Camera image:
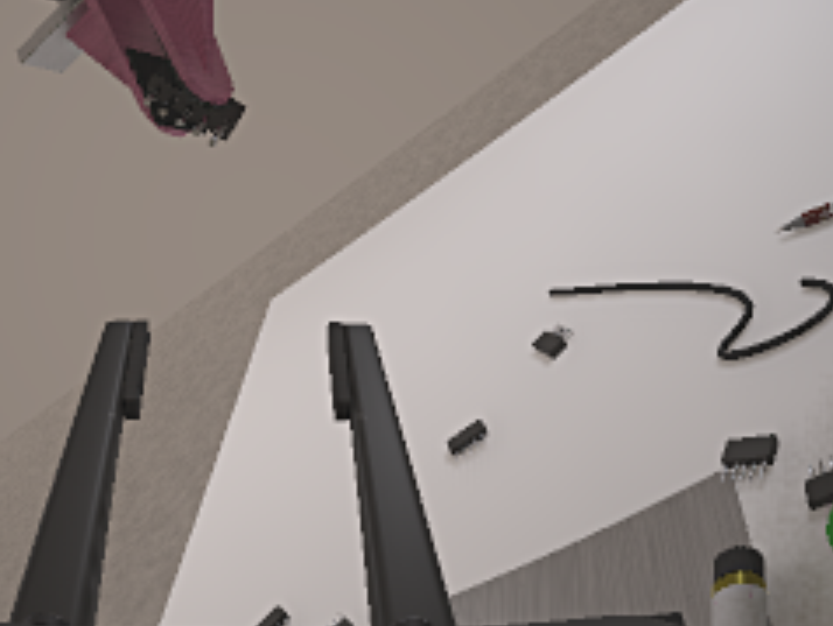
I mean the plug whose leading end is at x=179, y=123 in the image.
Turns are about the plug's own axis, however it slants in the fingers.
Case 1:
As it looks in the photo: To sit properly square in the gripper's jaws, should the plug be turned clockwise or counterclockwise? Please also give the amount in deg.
clockwise, 15°
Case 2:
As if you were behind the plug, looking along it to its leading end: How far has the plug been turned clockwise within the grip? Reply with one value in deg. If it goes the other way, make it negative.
15
